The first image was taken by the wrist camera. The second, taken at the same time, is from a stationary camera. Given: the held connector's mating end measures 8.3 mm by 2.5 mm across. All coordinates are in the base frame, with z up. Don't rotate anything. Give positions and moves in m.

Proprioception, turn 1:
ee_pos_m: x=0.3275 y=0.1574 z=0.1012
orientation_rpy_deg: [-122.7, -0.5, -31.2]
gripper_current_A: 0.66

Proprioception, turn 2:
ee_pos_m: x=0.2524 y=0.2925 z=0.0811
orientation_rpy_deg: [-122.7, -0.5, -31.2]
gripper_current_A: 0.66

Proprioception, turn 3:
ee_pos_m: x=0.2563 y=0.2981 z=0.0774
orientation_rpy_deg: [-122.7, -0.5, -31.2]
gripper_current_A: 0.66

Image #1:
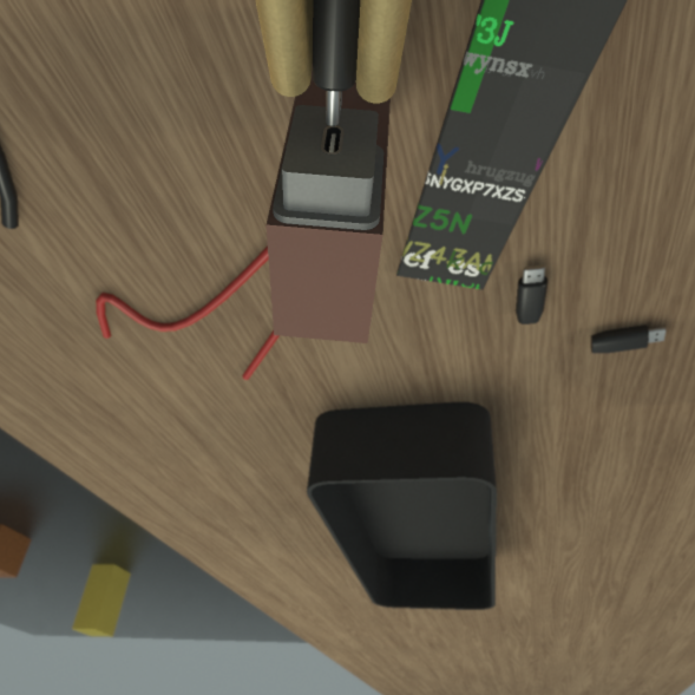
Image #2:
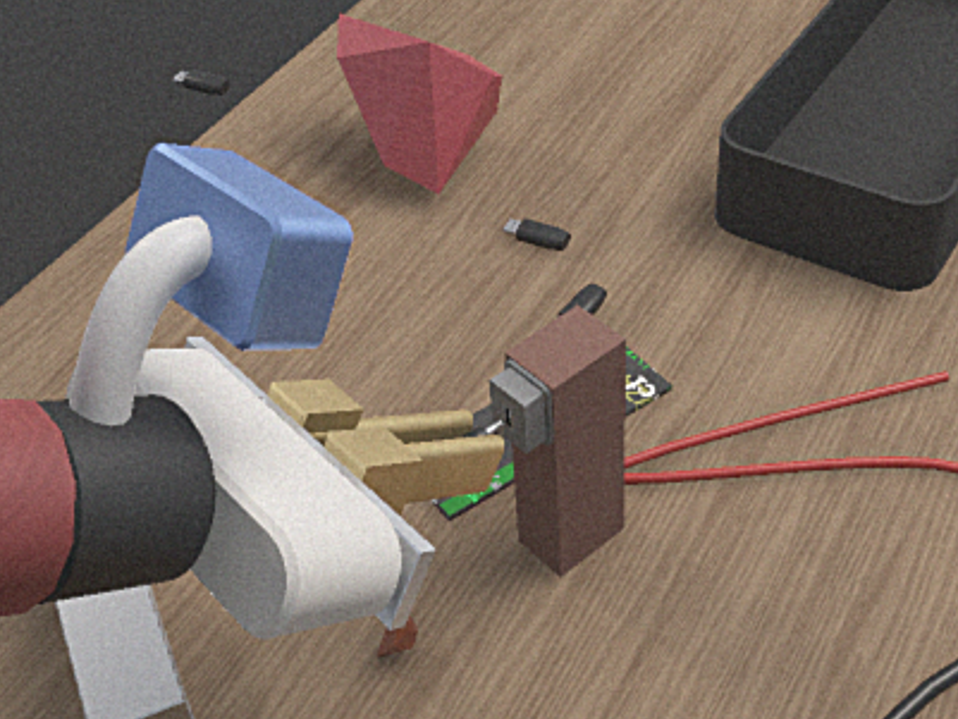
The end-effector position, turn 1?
x=0.3275 y=0.1574 z=0.1012
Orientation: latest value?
[-122.7, -0.5, -31.2]
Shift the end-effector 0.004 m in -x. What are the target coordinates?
x=0.2523 y=0.2981 z=0.0774
